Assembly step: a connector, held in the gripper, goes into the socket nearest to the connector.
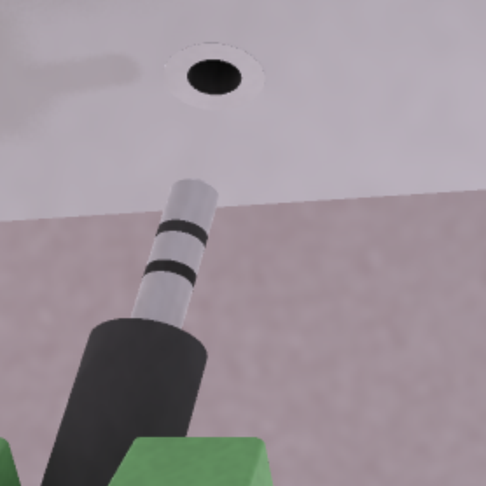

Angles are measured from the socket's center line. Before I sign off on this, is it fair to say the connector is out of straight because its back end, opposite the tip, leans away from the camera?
Yes

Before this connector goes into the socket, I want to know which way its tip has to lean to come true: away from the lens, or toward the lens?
Away from the lens

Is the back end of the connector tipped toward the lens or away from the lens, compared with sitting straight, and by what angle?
Away from the lens, 6°

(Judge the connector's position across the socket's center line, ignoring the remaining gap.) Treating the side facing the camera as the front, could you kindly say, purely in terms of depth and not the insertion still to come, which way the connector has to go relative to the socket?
Toward the back

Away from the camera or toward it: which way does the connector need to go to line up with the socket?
away

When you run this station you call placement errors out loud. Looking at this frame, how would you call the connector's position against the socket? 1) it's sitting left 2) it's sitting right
1

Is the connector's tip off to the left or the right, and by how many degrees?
The right, 10°
